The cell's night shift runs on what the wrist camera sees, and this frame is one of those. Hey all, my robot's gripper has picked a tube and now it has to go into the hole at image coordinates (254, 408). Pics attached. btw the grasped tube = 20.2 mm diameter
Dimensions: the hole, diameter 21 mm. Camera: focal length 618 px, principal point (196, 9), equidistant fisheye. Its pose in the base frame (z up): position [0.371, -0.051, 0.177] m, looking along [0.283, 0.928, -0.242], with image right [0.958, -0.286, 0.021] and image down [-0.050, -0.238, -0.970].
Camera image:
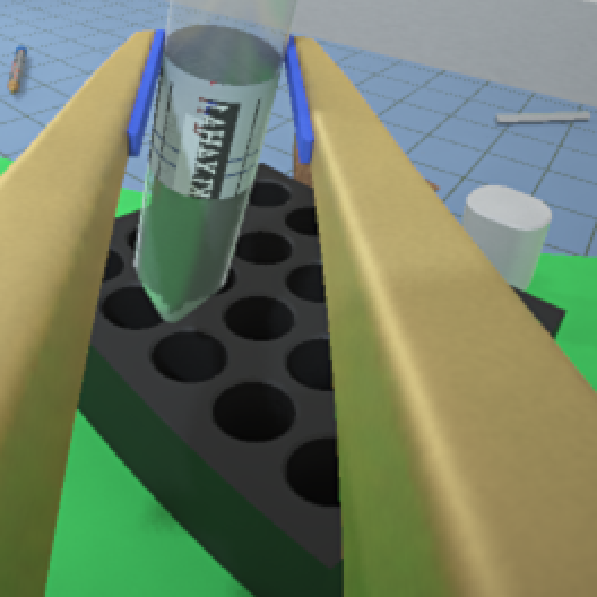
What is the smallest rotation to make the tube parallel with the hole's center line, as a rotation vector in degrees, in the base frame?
[-13, -4, 0]

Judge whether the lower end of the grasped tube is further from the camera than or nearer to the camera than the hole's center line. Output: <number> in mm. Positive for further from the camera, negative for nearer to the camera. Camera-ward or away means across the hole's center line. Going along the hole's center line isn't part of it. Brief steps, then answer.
Leading end at (171, 313), hole at (254, 408)
Gap along the axis ≈ 26.5 mm
Pushed straight in, it lands at (171, 385)
Its miss has a component of 19.7 px further from the camera
Scale that way ≈ 2.81 px/mm
Offset = 19.7 / 2.81 = 7.0 mm
Answer: 7.0

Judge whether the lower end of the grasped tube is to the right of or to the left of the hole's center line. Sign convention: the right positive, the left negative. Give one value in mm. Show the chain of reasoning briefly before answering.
Leading end at (171, 313), hole at (254, 408)
Gap along the axis ≈ 26.5 mm
Pushed straight in, it lands at (171, 385)
Its miss has a component of 84.5 px to the left
Scale that way ≈ 3.93 px/mm
Offset = 84.5 / 3.93 = 21.5 mm
Answer: -21.5

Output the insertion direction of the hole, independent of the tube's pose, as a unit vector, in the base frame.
[0.00, 0.00, -1.00]

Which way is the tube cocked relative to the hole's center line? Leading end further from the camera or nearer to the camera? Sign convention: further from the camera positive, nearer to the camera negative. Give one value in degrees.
11

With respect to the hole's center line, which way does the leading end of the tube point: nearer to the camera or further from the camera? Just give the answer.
further

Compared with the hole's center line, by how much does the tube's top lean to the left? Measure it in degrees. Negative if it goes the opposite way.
-8

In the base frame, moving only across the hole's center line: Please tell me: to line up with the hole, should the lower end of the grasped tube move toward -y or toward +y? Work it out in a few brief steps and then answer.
Move to the right ≈ 21.5 mm, along [0.94, -0.34, 0.00]
Move further from the camera ≈ -7.0 mm, along [0.34, 0.94, 0.00]
y: 21.5 × -0.34 + -7.0 × 0.94 = -13.9 mm
Answer: -y
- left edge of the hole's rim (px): (212, 407)
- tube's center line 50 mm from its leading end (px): (203, 154)
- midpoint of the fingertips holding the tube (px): (224, 42)
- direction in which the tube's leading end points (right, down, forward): [-0.15, 0.90, 0.42]
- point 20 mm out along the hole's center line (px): (261, 357)
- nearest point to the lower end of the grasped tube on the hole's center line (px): (263, 337)
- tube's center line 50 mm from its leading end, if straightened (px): (171, 126)
